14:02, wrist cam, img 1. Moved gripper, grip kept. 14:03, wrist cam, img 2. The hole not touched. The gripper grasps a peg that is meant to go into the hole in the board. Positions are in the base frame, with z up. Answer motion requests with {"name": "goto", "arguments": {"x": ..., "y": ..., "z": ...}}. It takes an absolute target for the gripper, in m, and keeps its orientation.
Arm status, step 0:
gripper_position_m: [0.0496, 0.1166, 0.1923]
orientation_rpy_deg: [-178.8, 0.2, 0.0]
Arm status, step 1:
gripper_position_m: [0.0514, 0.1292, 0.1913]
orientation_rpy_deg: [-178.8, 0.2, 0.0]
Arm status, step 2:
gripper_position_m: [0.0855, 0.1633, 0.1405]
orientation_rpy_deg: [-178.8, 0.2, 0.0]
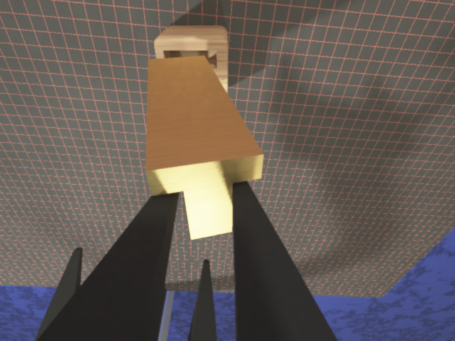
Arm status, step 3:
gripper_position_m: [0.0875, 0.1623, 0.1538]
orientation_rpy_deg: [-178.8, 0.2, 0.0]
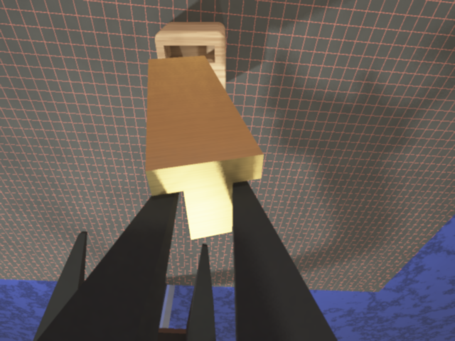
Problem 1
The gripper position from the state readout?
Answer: [0.0875, 0.1623, 0.1538]

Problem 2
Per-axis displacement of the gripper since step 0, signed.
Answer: [0.0379, 0.0457, -0.0385]

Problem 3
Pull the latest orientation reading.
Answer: [-178.8, 0.2, 0.0]

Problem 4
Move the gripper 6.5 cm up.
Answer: {"name": "goto", "arguments": {"x": 0.0875, "y": 0.1623, "z": 0.2188}}
